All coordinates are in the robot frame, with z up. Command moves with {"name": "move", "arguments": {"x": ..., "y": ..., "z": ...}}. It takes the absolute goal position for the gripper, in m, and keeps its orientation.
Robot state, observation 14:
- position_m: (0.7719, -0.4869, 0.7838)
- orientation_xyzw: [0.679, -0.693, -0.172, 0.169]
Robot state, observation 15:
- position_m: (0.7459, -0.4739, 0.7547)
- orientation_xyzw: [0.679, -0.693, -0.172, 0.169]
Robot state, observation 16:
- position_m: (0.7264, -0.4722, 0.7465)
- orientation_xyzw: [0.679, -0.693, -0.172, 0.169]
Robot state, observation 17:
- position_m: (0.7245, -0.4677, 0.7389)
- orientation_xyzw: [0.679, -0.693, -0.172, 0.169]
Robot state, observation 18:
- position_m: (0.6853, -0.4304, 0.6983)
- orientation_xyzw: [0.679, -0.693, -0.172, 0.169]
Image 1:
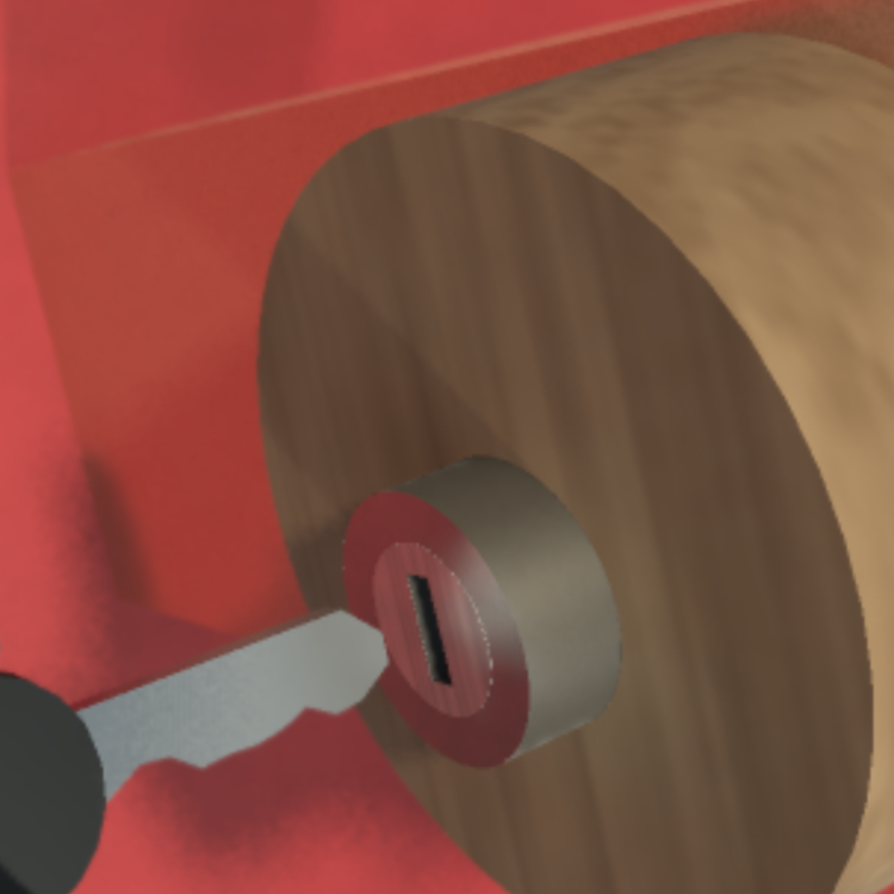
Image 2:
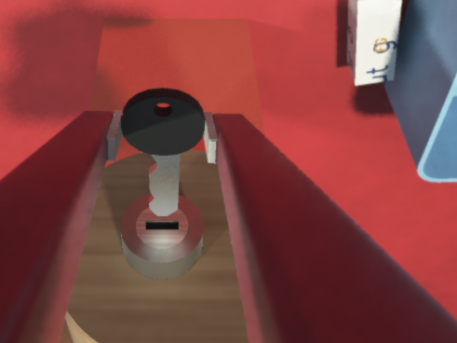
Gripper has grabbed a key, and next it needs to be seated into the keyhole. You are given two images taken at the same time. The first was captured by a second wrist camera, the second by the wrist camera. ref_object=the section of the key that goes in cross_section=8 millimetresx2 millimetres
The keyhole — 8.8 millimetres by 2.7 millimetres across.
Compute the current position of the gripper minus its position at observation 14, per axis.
(-0.0866, 0.0565, -0.0855)
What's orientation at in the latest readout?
[0.679, -0.693, -0.172, 0.169]
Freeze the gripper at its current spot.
{"name": "move", "arguments": {"x": 0.6853, "y": -0.4304, "z": 0.6983}}
